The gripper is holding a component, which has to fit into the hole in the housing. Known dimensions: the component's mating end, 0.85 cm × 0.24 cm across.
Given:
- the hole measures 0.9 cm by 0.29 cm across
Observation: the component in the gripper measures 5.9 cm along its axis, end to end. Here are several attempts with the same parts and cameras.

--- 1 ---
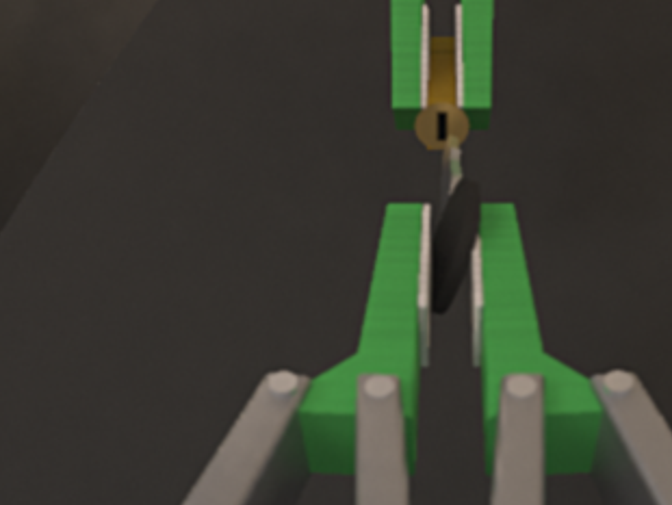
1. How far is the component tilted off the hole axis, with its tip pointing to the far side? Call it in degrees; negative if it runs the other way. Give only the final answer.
0
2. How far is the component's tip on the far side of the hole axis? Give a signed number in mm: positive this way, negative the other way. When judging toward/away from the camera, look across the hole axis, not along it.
+0.4
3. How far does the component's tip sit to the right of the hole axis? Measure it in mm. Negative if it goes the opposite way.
+2.6
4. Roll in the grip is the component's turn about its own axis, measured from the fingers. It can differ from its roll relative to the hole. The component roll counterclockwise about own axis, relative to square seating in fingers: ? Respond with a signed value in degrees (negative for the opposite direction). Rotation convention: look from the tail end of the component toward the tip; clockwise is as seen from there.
-19
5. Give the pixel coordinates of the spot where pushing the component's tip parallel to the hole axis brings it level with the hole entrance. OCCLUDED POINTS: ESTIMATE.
(451, 128)

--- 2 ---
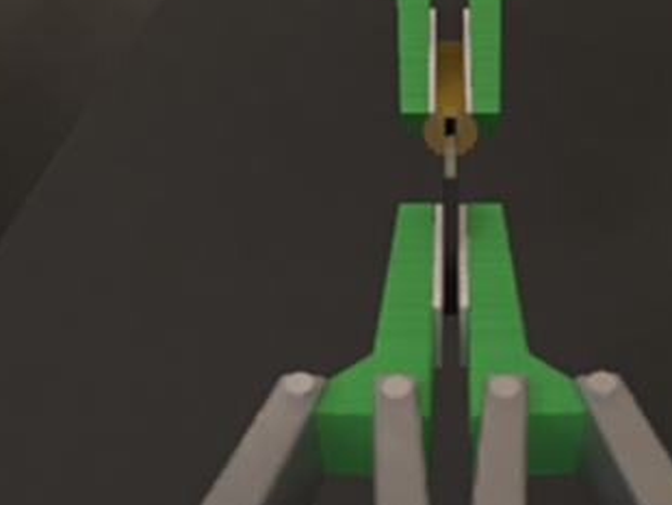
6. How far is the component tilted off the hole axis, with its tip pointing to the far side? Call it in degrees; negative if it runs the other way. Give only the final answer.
0
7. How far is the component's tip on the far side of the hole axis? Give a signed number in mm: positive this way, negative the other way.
0.0
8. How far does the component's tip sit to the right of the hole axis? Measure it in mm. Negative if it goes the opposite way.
0.0
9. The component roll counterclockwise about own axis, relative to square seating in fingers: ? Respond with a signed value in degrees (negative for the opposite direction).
0
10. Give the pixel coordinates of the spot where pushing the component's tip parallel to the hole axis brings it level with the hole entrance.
(450, 132)

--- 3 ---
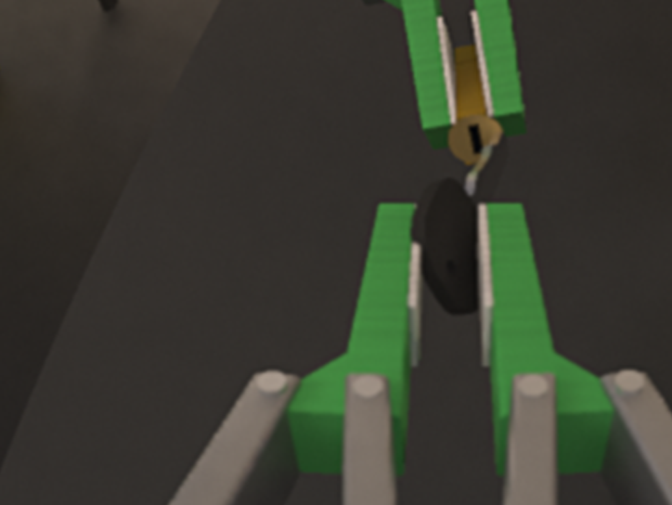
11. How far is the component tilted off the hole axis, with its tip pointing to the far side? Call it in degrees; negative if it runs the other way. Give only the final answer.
-1
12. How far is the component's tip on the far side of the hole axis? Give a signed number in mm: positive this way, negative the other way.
-0.6
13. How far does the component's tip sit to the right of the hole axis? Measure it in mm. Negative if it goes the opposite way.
+6.5
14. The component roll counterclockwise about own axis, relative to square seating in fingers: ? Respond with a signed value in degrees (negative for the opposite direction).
+26
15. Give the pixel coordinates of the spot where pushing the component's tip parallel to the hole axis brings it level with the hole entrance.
(500, 135)
